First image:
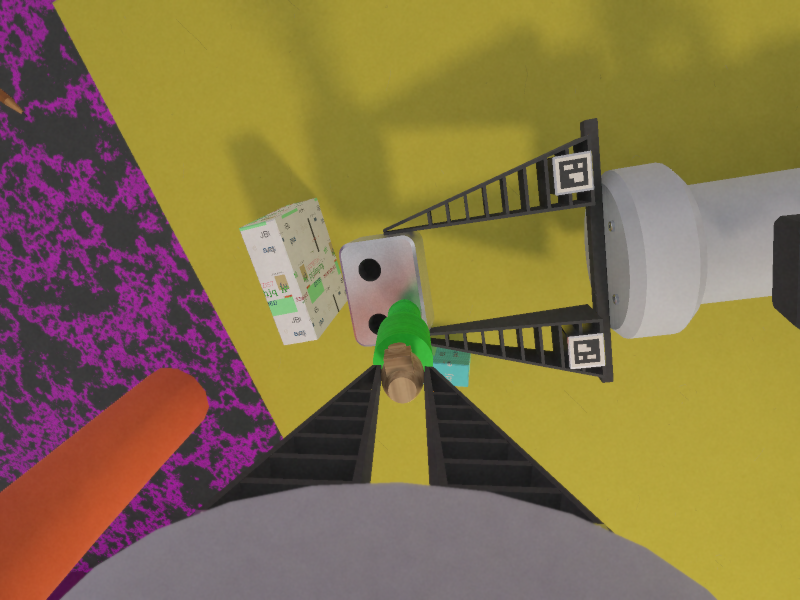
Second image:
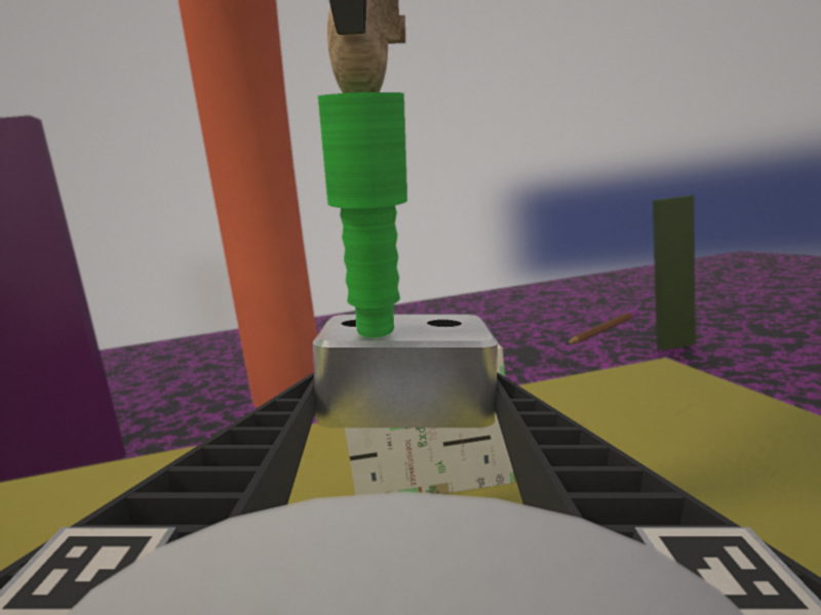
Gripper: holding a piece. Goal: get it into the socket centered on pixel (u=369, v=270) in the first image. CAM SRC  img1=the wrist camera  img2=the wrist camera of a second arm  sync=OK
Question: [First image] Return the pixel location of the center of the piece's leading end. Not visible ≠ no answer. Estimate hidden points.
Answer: (404,310)
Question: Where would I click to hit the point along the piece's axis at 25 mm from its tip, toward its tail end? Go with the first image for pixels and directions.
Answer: (403,326)
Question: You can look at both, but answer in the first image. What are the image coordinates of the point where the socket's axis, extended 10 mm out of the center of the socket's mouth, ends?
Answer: (364,274)
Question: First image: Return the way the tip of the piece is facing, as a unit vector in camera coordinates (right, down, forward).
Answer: [0.03, -0.27, 0.96]
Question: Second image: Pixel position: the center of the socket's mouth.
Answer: (444,323)
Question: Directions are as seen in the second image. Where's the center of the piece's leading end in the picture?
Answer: (375,330)
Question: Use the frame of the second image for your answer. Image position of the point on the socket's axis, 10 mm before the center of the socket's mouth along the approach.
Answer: (444,293)
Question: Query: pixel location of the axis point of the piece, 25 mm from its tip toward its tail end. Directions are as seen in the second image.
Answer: (370,248)
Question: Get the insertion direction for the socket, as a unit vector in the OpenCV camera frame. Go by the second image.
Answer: [0.00, 0.98, 0.19]
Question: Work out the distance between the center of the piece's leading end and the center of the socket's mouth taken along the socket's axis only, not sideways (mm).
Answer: 1
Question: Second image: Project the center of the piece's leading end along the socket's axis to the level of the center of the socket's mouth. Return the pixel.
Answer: (375,333)
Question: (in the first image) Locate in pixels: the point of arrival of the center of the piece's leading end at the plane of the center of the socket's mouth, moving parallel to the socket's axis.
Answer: (404,309)
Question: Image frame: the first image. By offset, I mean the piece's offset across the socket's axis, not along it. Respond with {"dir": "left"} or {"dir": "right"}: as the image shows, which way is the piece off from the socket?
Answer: {"dir": "right"}
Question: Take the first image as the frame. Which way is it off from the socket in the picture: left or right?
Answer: Right
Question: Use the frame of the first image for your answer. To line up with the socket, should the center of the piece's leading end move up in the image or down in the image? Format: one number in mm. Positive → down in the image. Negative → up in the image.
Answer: -19
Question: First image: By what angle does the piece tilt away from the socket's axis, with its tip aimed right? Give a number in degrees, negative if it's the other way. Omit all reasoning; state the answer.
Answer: -10
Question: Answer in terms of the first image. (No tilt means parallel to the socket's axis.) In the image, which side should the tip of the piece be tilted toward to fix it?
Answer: Right
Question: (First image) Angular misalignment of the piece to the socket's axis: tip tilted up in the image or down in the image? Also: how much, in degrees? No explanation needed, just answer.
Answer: 0°
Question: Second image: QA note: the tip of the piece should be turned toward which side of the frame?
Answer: Left
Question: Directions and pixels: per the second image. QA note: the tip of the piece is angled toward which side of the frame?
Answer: Right
